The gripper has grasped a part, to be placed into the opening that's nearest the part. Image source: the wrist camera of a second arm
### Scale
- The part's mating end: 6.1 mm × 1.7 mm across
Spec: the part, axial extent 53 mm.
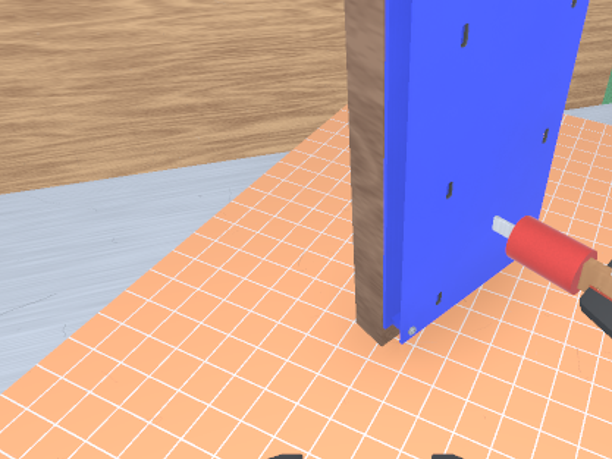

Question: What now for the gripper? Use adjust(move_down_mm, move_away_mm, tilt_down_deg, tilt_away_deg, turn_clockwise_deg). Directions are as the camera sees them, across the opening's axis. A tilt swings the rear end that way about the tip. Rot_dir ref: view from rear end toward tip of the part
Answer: adjust(-1.0, -1.9, 3, 1, -2)
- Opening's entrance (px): [449, 190]
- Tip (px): [494, 222]
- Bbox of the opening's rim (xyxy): [446, 181, 452, 198]
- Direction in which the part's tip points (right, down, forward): [-0.72, -0.42, 0.55]
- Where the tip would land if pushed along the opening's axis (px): [450, 193]
